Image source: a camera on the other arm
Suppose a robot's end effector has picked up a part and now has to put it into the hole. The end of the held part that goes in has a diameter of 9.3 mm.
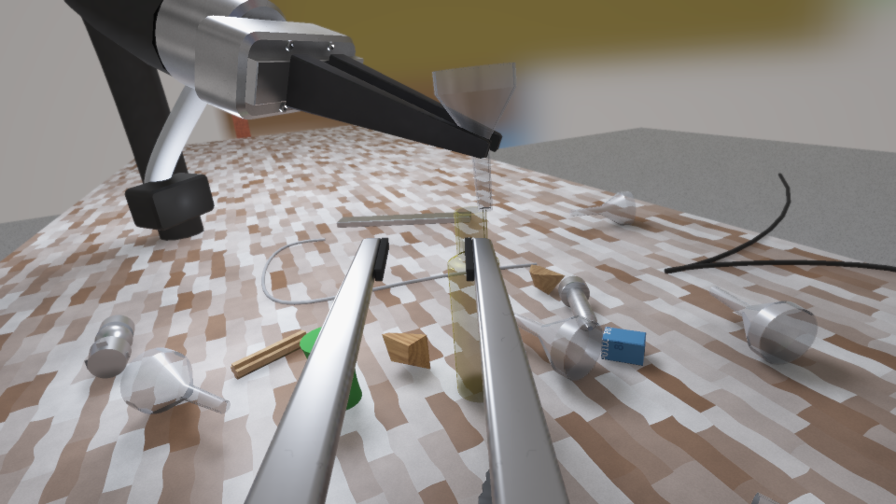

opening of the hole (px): (470, 210)
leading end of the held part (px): (485, 210)
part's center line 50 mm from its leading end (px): (476, 106)
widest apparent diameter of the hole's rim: 26 px
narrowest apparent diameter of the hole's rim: 7 px
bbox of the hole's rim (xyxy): [456, 206, 483, 214]
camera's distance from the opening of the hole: 25.7 cm
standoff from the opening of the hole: 3 mm
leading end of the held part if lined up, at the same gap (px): (469, 204)
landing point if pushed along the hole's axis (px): (485, 216)
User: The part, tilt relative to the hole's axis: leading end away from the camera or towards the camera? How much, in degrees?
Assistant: towards, 1 degree
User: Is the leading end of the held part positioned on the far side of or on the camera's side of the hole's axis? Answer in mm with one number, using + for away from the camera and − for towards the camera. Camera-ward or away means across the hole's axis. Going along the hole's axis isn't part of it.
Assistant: -13
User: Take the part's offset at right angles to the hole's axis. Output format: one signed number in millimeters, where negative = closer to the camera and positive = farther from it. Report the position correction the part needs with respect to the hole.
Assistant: 13
